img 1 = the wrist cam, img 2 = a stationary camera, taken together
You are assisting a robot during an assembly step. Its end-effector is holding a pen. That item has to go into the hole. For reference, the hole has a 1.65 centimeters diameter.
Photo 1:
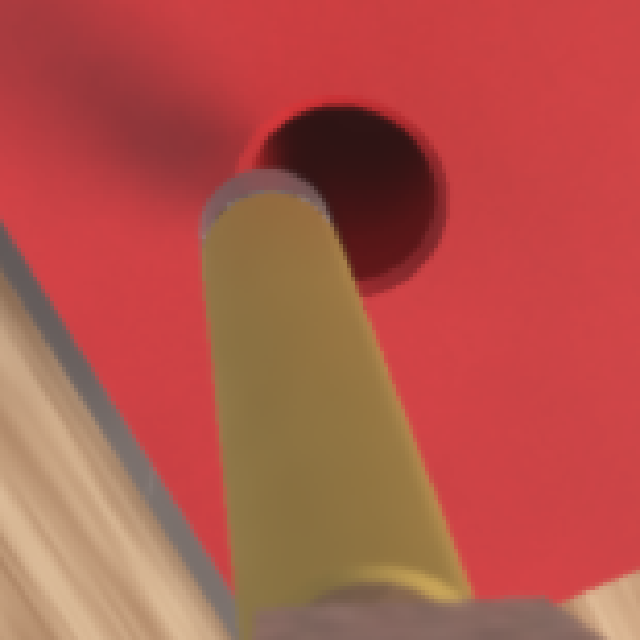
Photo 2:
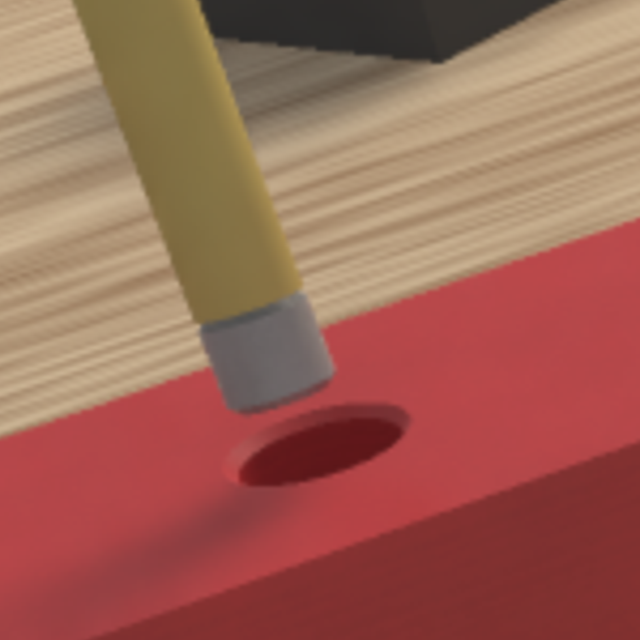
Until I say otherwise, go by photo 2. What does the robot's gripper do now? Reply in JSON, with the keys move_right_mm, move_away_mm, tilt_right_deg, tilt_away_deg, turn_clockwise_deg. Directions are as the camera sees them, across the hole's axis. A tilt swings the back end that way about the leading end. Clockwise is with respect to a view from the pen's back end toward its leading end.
{"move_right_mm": 1.6, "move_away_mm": 5.5, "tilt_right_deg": 3, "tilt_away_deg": -12, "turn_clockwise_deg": 0}
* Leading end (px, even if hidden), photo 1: (264, 230)
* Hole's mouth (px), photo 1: (340, 199)
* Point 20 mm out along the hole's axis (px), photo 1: (318, 285)
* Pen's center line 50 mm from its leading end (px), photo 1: (312, 433)
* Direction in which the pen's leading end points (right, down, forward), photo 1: [-0.03, -0.26, 0.97]
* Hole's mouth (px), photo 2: (317, 443)
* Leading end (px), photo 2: (284, 398)
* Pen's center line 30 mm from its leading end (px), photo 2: (174, 107)
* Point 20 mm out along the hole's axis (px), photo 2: (258, 259)
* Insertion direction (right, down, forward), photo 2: [0.18, 0.88, 0.44]
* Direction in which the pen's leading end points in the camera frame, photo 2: [0.29, 0.92, 0.26]
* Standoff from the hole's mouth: 0.75 cm
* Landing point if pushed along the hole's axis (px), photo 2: (306, 467)
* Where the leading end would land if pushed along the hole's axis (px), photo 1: (274, 200)
